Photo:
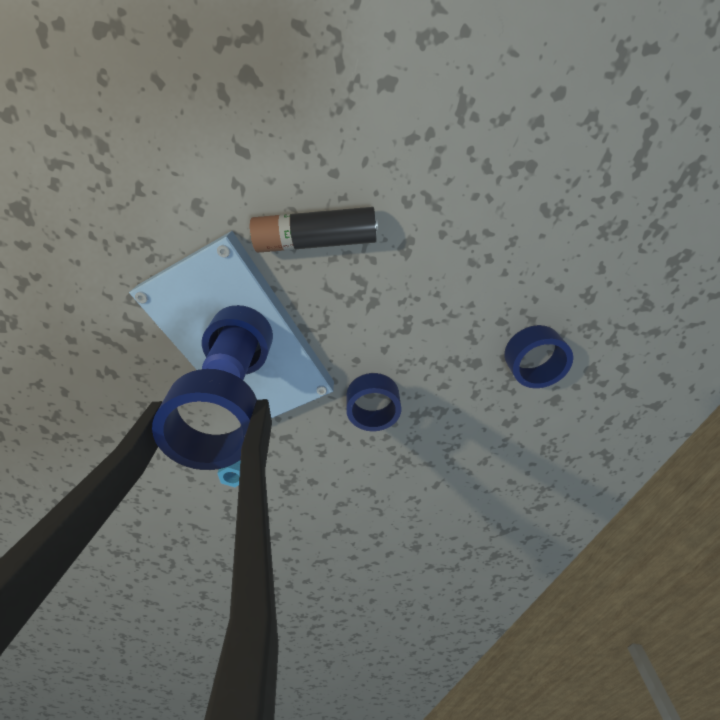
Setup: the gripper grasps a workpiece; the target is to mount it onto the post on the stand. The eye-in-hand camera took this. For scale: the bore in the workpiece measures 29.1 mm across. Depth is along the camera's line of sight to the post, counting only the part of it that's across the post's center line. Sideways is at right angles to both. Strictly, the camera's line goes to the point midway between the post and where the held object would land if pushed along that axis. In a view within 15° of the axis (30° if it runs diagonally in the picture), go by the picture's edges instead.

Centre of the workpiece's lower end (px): (213, 406)
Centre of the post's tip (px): (222, 373)
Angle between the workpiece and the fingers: 6.7°
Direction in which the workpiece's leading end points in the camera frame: [-0.11, -0.47, 0.88]
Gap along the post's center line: 39.0 mm
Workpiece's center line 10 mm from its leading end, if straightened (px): (206, 422)
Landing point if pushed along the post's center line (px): (236, 357)
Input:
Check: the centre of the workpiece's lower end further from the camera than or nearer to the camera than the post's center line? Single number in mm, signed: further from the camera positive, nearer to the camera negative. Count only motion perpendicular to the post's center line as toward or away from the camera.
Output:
-12.6
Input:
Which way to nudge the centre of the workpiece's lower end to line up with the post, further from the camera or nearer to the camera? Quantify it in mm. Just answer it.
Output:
12.6 mm further
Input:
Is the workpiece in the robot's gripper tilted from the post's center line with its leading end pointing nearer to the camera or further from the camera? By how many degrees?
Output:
6.1° further
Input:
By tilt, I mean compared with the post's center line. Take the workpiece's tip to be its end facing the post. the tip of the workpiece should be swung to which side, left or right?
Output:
right
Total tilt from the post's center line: 6.7°
